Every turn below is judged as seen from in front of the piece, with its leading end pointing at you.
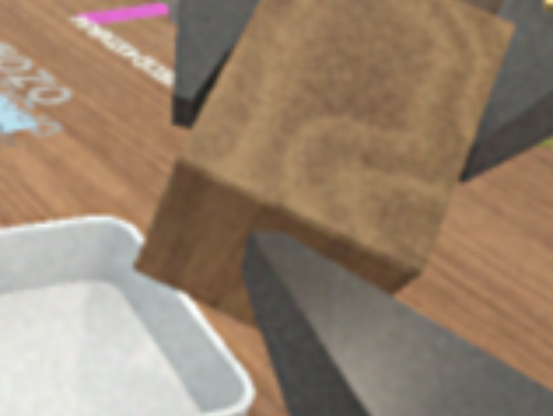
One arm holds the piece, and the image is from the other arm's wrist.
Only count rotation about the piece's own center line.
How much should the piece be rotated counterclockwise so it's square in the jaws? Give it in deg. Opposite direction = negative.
20
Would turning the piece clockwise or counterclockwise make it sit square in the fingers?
Counterclockwise
